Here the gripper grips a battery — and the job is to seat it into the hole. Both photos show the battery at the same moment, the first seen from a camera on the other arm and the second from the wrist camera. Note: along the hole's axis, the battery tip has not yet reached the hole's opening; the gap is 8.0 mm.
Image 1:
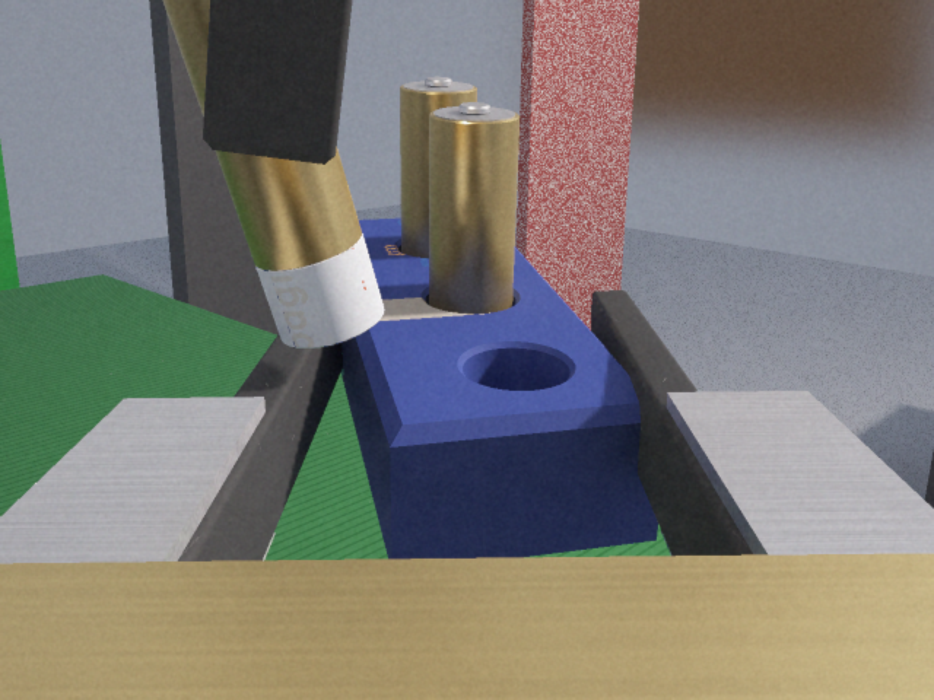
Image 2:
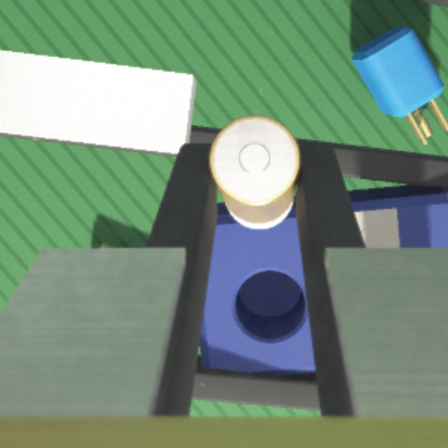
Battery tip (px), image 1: (333, 325)
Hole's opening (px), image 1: (516, 364)
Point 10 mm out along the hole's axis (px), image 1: (519, 299)
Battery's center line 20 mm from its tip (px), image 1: (288, 183)
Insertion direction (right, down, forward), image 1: [-0.02, 0.91, 0.40]
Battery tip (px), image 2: (259, 194)
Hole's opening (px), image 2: (270, 305)
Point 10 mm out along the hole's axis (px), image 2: (270, 317)
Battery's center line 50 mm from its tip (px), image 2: (254, 159)
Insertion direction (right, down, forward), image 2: [0.03, -0.12, 0.99]
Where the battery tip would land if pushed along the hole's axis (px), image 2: (259, 189)
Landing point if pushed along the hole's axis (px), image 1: (335, 379)

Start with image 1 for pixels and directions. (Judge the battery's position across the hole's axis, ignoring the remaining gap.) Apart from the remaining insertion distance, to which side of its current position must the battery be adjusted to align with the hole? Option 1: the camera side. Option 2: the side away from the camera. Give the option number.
2

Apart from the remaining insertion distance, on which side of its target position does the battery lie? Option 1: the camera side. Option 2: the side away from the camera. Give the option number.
1

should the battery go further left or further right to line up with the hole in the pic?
further right

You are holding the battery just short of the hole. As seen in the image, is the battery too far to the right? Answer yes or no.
No

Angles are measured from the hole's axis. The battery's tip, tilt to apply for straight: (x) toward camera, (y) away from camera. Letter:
x

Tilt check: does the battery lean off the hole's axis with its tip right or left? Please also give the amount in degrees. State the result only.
Right, 14.0°

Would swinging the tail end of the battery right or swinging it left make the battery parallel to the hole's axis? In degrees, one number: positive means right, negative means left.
14.0

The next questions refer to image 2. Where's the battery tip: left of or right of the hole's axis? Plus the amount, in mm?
Left, 2.4 mm
